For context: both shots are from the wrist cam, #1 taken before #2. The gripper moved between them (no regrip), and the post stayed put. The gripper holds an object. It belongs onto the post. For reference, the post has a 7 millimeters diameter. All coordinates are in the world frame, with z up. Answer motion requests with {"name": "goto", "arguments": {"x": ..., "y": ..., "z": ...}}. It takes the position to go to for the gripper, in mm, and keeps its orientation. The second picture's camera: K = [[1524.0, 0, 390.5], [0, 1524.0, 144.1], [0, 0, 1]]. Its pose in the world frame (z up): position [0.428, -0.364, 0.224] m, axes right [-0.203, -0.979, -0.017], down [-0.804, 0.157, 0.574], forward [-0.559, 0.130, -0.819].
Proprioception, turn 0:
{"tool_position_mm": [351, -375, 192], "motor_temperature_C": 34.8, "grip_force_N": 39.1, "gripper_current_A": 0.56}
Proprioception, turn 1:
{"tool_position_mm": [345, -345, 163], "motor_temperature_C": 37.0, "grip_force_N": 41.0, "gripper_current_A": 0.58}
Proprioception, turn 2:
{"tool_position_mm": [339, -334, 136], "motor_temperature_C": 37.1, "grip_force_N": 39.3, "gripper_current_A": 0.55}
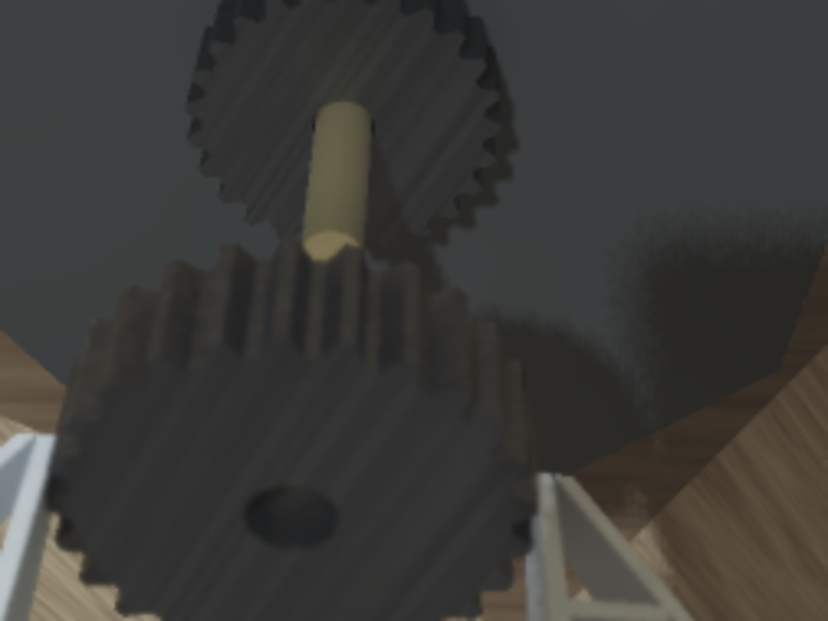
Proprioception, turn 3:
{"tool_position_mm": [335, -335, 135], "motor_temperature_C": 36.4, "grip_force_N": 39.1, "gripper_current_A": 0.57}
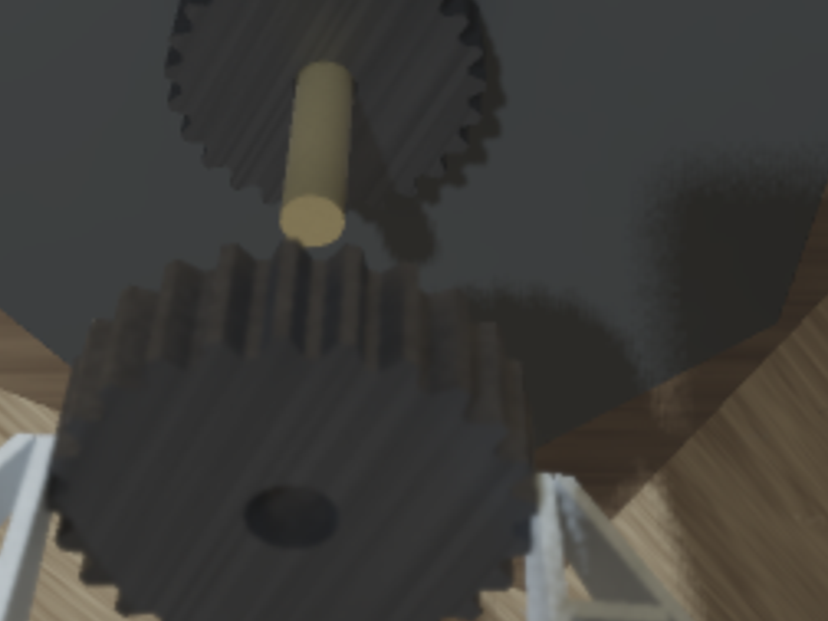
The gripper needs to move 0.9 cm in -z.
{"name": "goto", "arguments": {"x": 335, "y": -335, "z": 126}}
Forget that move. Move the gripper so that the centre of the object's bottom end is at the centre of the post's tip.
{"name": "goto", "arguments": {"x": 328, "y": -332, "z": 98}}
